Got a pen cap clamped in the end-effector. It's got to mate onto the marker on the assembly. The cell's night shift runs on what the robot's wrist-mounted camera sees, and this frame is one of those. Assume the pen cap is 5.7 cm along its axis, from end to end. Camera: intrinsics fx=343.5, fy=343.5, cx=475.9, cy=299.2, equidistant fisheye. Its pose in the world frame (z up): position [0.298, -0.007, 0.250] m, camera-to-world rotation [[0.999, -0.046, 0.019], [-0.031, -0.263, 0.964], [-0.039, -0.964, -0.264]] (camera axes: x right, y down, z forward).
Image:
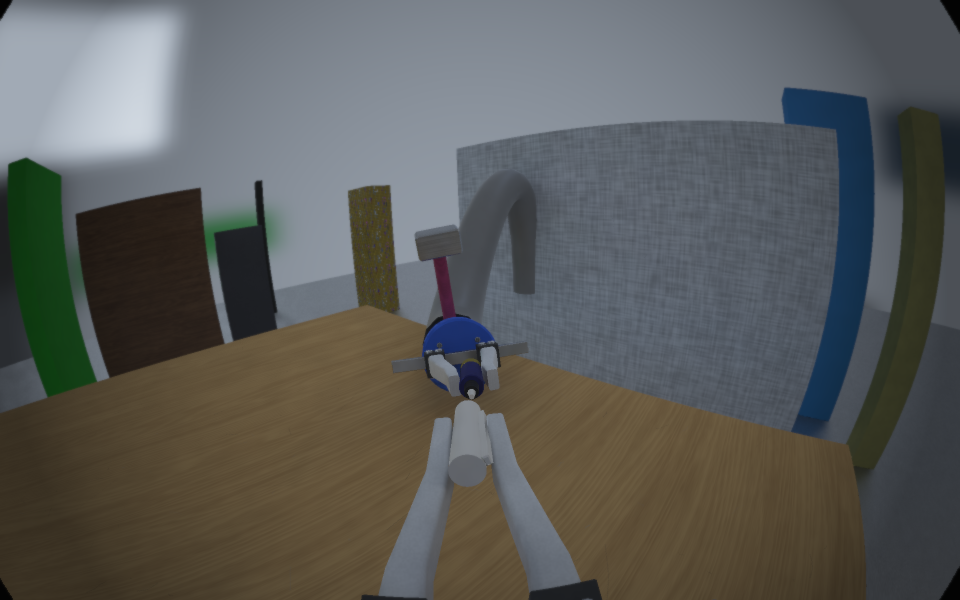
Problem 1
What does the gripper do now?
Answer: Shift the pen cap 1.9 mm right and 1.4 mm closer to the camera. Then push it straight on.
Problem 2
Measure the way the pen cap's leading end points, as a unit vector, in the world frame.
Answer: [0.00, 0.97, -0.25]
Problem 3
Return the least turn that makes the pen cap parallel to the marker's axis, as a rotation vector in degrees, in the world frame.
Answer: [0, 0, 0]
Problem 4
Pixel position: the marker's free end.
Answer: (471, 396)
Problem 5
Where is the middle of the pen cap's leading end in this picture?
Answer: (467, 412)
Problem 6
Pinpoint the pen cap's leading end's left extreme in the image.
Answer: (455, 412)
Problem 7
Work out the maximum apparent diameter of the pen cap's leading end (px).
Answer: 26 px
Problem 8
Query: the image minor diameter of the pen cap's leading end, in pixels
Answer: 24 px
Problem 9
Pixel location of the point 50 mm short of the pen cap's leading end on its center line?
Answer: (467, 460)
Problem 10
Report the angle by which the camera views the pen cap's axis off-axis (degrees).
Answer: 20 degrees
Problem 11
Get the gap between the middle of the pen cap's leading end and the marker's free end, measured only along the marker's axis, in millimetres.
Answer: 20.3 mm
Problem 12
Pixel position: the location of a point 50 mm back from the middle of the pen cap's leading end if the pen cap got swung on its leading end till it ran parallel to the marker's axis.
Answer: (467, 460)
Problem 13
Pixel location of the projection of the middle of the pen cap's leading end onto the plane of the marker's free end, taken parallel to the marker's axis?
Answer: (468, 399)
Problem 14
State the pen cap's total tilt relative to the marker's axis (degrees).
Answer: 0 degrees
